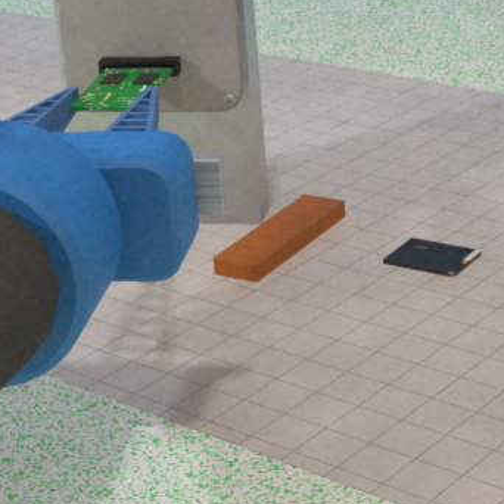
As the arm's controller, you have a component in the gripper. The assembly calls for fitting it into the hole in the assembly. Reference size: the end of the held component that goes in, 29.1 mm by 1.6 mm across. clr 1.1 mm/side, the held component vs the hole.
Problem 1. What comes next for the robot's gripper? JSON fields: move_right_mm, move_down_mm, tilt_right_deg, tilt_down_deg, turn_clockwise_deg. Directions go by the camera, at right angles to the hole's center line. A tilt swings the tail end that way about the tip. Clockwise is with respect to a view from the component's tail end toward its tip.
{"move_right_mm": -1.0, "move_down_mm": -0.1, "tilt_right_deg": 0, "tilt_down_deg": 0, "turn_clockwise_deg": 0}
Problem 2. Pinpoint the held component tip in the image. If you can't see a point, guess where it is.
(139, 69)
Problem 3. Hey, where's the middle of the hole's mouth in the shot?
(137, 69)
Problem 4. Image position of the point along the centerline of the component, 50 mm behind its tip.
(104, 108)
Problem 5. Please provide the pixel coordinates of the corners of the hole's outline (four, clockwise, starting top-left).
(101, 65), (172, 64), (173, 73), (102, 73)
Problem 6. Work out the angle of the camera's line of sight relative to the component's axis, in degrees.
24.0 deg
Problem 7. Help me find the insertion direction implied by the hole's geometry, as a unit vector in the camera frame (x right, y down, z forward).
[0.25, -0.33, 0.91]
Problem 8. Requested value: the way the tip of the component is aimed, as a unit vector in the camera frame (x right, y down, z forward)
[0.25, -0.33, 0.91]
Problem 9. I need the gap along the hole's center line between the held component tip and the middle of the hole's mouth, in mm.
0 mm
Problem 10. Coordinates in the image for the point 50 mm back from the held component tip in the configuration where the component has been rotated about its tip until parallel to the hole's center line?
(104, 108)
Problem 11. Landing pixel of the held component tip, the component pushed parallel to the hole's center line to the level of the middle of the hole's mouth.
(139, 69)
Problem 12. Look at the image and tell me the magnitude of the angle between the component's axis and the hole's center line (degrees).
0.2 deg
